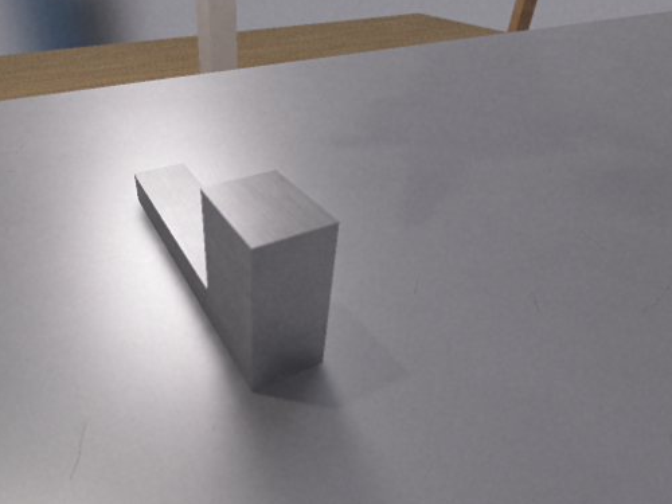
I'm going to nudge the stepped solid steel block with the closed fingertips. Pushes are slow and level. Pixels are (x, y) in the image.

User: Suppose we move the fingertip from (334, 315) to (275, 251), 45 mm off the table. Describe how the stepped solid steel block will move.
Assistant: It slides along with almost no turn.
